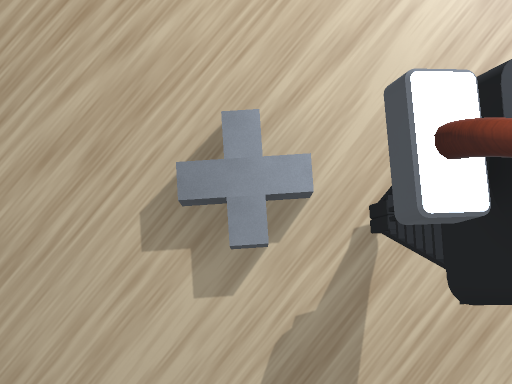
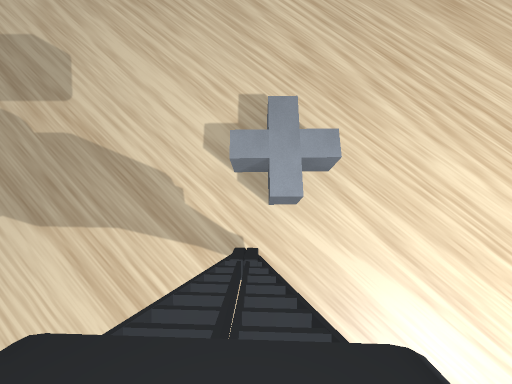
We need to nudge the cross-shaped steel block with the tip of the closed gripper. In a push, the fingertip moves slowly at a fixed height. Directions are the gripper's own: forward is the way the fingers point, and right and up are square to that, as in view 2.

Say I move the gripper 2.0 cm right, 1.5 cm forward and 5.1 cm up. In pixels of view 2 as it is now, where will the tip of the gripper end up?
(275, 184)

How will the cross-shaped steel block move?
It slides along with almost no turn.
